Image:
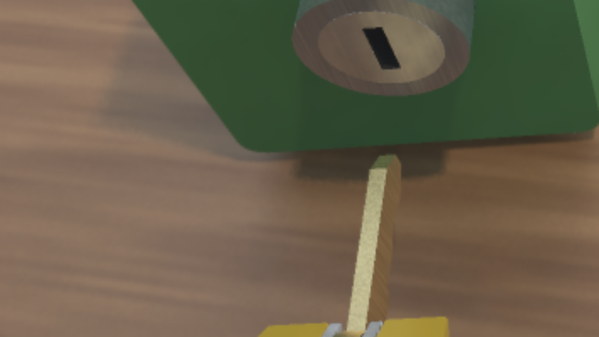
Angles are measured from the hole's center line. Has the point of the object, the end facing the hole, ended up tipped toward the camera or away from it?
Toward the camera
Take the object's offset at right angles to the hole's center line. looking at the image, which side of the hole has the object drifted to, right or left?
right
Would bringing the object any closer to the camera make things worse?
No
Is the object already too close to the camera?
No
